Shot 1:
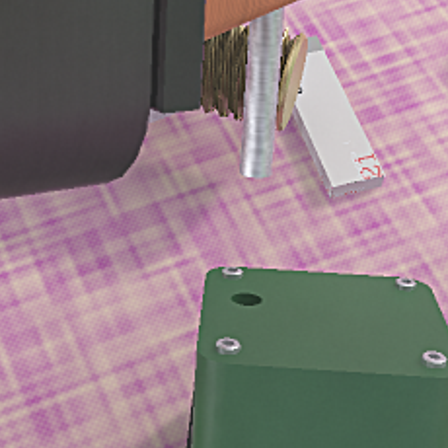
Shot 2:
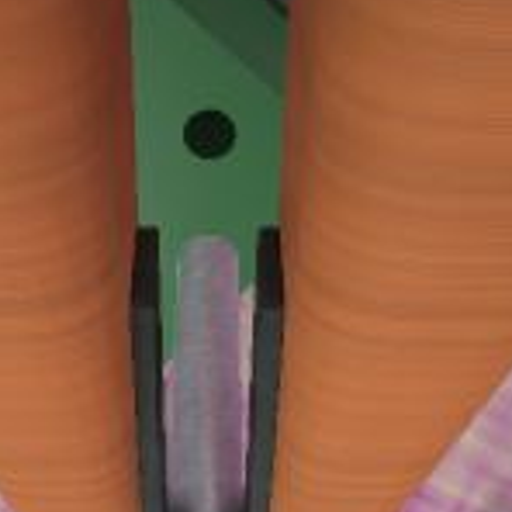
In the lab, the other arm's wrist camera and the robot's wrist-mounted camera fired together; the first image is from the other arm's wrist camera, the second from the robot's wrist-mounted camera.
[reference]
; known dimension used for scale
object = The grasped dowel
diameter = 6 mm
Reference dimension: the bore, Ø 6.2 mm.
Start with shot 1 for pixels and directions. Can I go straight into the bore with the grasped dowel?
Yes. It's lined up and straight, so guide it straight in.
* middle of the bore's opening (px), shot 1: [246, 299]
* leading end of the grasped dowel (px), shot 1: [255, 173]
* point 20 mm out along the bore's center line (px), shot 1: [253, 202]
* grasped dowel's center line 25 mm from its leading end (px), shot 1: [265, 36]
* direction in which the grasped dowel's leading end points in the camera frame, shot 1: [-0.06, 0.92, 0.38]
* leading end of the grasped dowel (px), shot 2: [207, 261]
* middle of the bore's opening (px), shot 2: [209, 134]
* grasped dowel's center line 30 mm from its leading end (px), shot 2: [205, 482]
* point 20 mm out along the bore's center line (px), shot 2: [208, 230]
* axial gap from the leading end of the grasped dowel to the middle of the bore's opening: 0.0256 m
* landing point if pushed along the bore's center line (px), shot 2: [209, 133]
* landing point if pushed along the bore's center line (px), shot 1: [246, 299]

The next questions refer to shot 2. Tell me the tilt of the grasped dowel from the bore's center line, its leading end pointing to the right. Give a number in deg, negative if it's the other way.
0

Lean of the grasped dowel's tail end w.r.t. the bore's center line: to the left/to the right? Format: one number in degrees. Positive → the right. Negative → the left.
0
